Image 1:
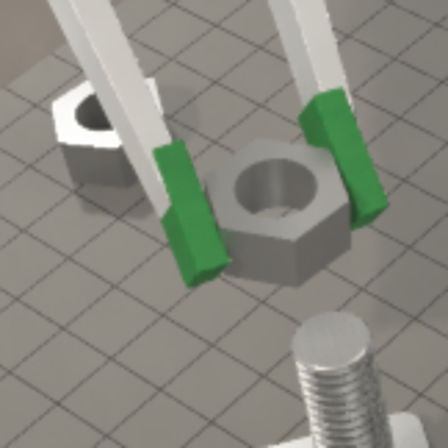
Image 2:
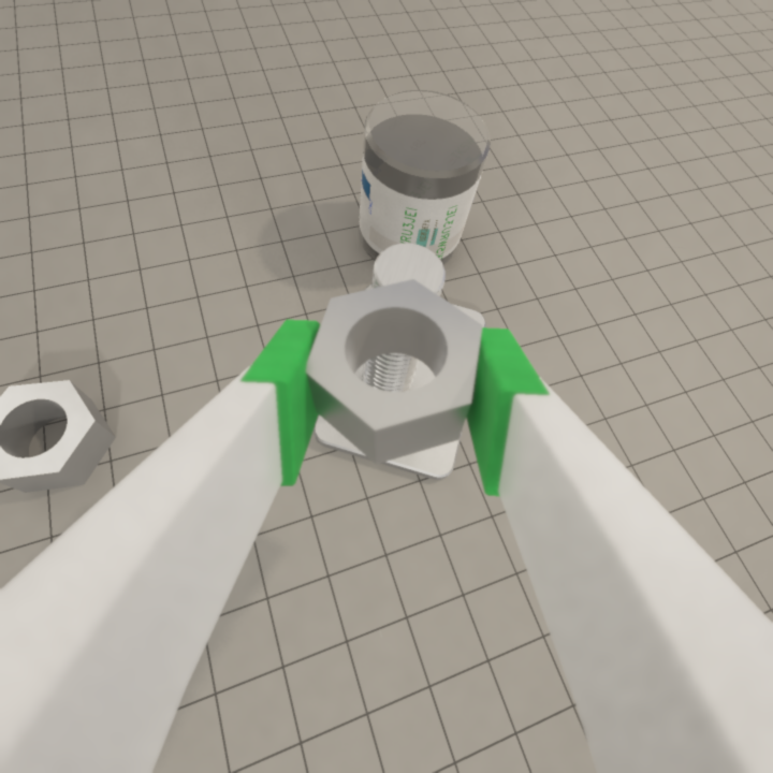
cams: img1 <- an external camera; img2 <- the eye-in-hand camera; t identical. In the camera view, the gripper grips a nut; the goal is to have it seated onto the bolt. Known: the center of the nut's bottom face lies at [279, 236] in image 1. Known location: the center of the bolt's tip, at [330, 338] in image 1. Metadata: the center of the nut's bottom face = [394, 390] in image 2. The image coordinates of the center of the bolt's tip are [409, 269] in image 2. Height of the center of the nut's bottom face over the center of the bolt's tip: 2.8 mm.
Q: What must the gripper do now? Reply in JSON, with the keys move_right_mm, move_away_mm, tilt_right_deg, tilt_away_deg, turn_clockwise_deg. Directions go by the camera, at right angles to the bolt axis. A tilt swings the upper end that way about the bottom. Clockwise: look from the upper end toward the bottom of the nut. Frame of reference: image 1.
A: {"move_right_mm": 8.0, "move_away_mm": -43.6, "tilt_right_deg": -6, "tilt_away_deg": 3, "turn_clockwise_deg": 0}
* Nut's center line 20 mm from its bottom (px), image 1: [275, 188]
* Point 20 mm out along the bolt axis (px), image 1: [320, 290]
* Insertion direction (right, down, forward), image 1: [0.09, 0.72, 0.69]
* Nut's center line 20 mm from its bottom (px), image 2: [396, 348]
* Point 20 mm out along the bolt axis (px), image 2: [419, 224]
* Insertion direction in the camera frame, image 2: [-0.09, 0.43, 0.90]
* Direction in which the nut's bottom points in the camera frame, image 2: [-0.01, 0.51, 0.86]
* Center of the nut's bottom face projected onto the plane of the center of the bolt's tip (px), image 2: [393, 394]
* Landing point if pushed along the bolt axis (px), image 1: [280, 243]
